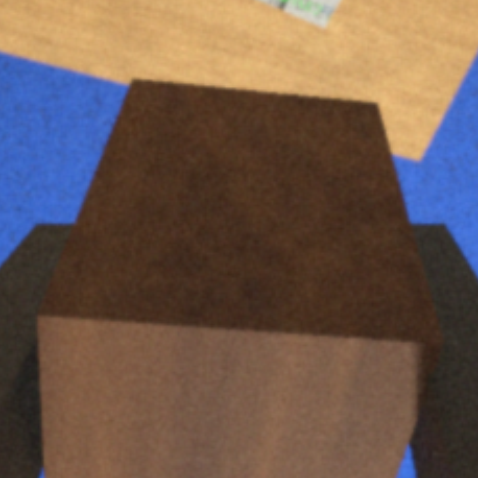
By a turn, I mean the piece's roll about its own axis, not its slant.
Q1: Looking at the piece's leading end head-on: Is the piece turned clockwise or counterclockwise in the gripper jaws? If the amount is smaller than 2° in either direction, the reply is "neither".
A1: Counterclockwise

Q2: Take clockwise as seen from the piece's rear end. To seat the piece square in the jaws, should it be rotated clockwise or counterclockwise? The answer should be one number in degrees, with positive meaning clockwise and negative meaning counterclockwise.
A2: -8

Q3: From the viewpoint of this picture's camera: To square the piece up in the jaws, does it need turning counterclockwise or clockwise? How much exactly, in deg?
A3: Counterclockwise, 8°

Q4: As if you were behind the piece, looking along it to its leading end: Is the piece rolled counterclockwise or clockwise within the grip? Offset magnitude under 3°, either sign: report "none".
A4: Clockwise
